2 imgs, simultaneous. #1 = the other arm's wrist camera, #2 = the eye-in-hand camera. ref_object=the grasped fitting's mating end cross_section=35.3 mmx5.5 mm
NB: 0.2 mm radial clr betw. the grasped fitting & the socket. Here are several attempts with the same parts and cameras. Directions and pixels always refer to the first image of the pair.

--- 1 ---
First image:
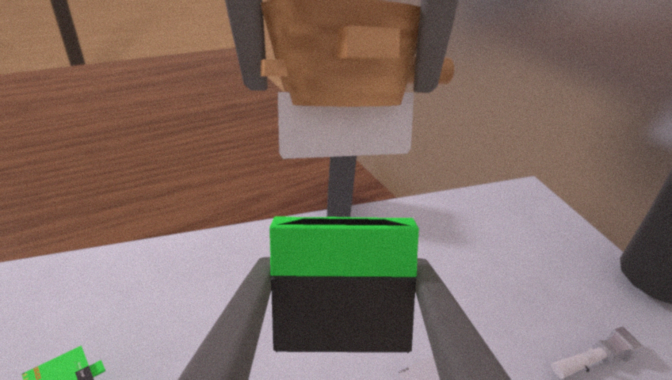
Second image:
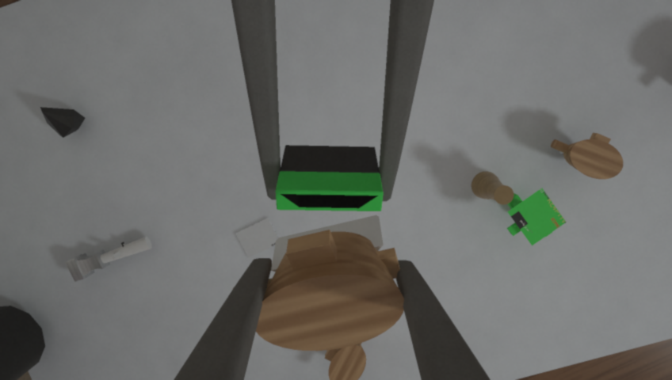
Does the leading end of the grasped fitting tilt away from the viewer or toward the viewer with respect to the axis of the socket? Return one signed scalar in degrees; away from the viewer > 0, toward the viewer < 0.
0
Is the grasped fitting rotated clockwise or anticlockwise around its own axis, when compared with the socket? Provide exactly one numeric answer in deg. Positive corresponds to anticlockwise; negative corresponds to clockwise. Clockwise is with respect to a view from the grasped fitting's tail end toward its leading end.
17
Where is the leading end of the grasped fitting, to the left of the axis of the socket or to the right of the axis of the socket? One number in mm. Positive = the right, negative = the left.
0
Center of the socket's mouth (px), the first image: [344, 221]

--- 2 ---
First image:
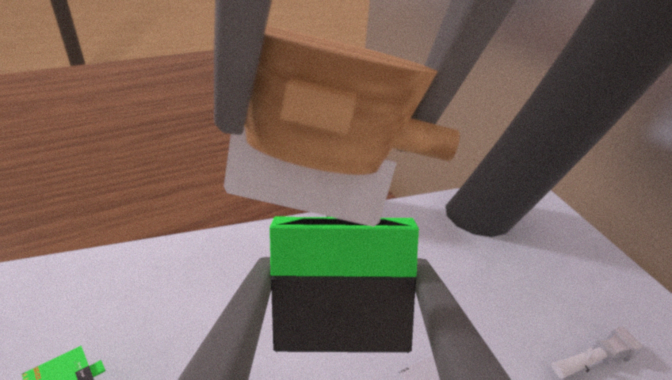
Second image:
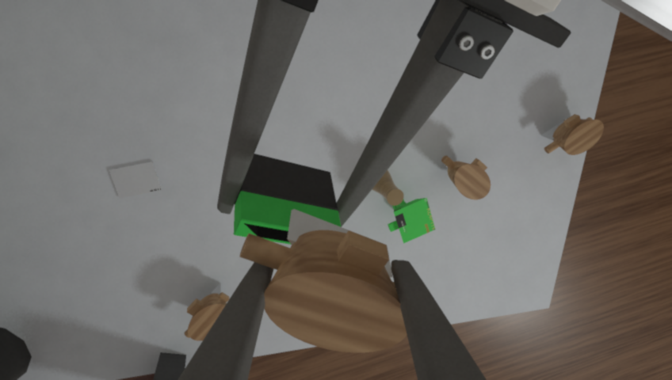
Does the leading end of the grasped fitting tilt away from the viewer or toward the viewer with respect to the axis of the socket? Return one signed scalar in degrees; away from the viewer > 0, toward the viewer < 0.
9
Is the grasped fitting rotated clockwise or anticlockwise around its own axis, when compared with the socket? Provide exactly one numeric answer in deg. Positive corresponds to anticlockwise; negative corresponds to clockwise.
-2
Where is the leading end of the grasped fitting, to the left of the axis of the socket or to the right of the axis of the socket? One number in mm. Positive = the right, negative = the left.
-10
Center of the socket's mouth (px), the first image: [344, 221]
